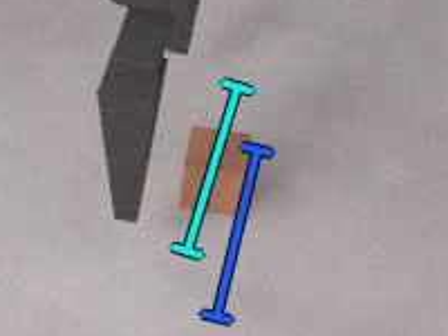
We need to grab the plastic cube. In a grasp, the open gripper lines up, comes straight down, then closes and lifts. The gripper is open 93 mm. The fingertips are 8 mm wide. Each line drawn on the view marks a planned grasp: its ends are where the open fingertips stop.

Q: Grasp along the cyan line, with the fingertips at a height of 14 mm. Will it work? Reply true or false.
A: true
